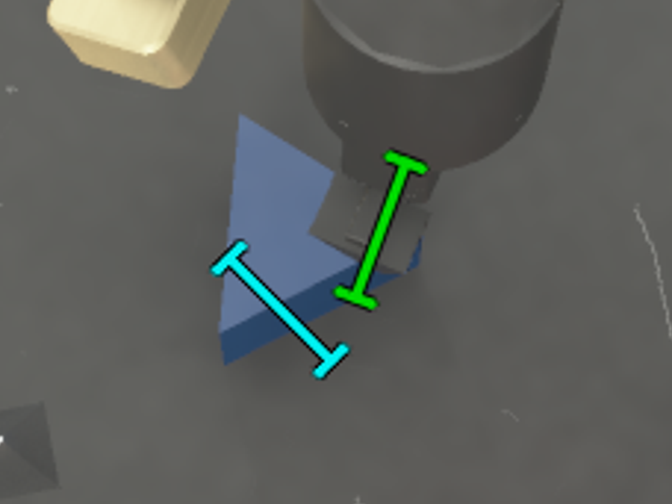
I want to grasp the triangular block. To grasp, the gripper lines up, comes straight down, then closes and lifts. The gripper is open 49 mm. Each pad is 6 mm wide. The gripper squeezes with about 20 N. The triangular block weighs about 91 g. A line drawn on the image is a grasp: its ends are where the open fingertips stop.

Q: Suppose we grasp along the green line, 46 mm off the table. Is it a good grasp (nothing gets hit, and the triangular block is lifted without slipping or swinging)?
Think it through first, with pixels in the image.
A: Open fingertips: (355, 297) and (405, 162)
Way in: clear.
Between the pads: nothing. They close 4 mm short of it.
Answer: No.
